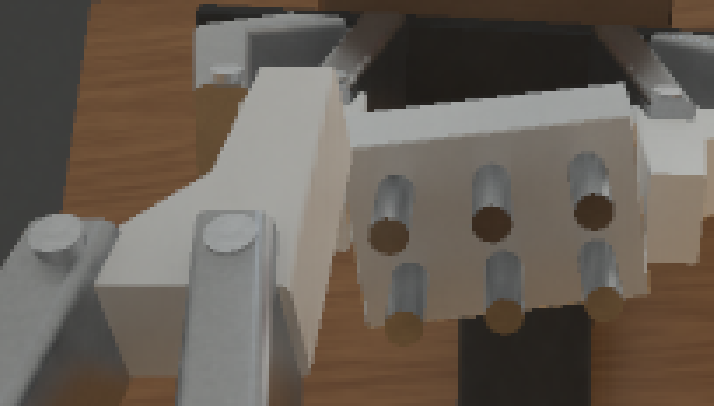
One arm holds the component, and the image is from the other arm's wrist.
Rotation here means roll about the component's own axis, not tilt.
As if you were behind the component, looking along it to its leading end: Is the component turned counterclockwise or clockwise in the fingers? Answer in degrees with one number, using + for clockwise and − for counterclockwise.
10
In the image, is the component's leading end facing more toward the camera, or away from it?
Toward
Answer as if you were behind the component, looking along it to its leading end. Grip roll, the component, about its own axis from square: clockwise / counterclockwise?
Clockwise
